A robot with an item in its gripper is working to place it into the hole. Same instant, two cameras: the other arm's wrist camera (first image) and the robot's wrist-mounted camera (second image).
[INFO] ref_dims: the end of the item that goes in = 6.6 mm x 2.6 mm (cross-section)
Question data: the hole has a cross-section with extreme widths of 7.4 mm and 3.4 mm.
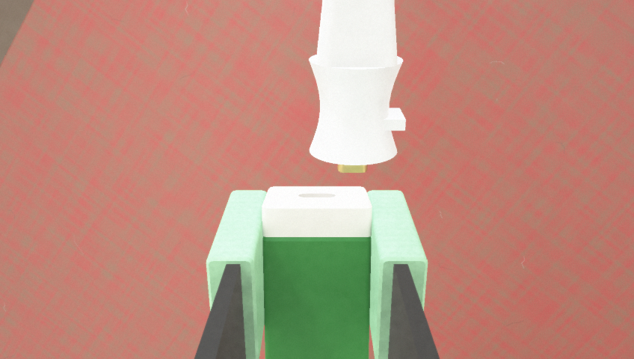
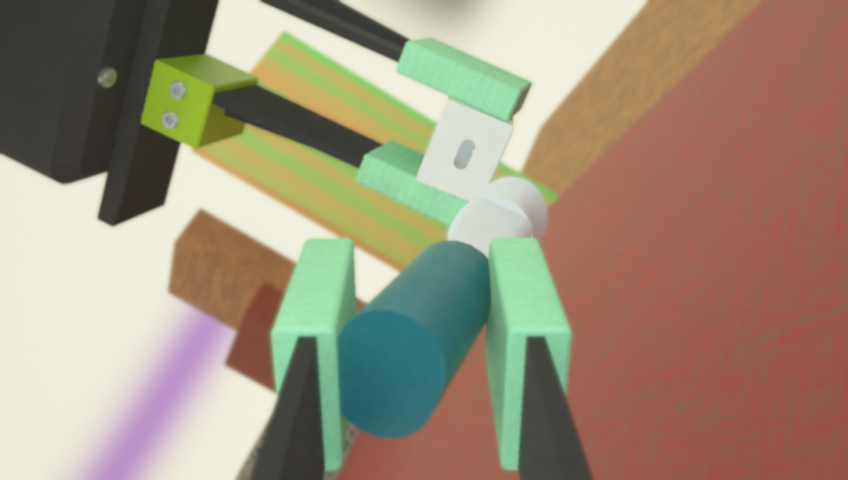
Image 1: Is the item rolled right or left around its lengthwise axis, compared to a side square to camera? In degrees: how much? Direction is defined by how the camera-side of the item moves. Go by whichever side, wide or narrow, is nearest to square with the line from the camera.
5° right

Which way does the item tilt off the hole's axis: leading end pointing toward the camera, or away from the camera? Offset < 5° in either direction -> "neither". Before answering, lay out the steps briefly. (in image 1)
If it were straight, the item would be seen about 79° from end-on
It's seen about 67° from end-on
Its tail end leans 79 - 67 = 12° toward the camera, so its leading end points away from the camera
Answer: Away

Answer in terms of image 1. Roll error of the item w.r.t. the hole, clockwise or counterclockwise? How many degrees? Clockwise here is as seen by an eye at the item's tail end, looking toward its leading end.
1° counterclockwise

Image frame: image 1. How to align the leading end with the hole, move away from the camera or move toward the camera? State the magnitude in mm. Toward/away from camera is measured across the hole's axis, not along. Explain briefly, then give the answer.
Image 1: leading end at [352, 170], hole at [317, 195]
Image 2: leading end at [512, 213], hole at [464, 154]
Let g be the gap along the axis, d the offset away from image 1's camera, and s the offset to the right in image 1
s ≈ 7.4 mm
In image 1 it looks 5.6 mm out along the axis: 0.97 g + 0.24 d - 0.01 s = 5.6
In image 2 it looks 13.5 mm across the axis (right is positive): 0.97 d - 0.23 s = 13.5
Solving: g = 2.0 mm, d = 15.7 mm
Answer: 15.7 mm toward

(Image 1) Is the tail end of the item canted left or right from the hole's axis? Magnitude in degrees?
0°

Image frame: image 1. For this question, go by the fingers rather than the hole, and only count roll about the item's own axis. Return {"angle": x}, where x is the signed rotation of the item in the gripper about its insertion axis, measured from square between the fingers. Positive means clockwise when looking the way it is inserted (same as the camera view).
{"angle": 21}

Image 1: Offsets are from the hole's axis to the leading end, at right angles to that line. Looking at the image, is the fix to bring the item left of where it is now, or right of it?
The fix is to bring it left.

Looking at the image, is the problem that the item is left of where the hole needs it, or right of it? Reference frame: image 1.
It's right of it.
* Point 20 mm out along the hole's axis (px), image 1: [317, 92]
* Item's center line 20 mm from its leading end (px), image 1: [355, 82]
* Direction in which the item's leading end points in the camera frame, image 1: [0.00, 0.91, 0.41]
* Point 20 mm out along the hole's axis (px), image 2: [459, 179]
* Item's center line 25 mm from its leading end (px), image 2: [489, 243]
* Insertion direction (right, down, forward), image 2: [0.10, -0.36, 0.93]
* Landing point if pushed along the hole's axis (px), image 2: [512, 210]
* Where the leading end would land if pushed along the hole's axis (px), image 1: [352, 179]
